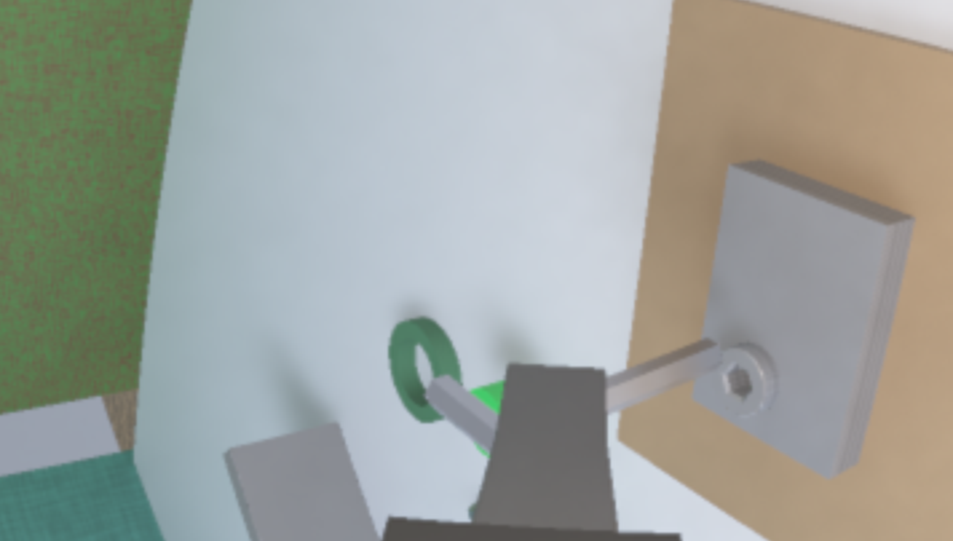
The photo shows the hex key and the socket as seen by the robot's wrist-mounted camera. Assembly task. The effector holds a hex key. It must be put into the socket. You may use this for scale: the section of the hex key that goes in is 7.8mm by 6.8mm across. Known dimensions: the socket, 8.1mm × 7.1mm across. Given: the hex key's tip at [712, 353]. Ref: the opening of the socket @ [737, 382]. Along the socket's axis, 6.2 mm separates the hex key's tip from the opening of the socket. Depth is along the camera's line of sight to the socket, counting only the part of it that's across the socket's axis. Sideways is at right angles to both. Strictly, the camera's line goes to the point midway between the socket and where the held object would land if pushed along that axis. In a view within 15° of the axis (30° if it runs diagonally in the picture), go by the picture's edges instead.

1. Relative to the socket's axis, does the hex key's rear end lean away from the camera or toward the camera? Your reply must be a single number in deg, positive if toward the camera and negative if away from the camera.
-2.2

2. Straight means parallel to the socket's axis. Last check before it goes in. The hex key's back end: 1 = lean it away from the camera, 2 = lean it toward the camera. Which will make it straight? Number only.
2

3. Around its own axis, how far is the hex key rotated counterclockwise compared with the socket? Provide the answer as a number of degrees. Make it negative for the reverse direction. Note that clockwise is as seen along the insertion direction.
0.5

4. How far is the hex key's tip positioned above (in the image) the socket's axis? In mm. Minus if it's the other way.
8.4

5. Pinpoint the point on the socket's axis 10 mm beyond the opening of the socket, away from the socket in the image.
[708, 394]

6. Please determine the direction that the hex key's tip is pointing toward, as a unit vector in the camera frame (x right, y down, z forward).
[0.76, -0.14, 0.63]

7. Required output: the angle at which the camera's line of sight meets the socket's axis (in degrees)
45.2 degrees

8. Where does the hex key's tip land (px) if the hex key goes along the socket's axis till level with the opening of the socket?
[730, 346]

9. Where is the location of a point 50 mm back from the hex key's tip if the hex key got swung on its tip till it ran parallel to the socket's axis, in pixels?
[539, 411]
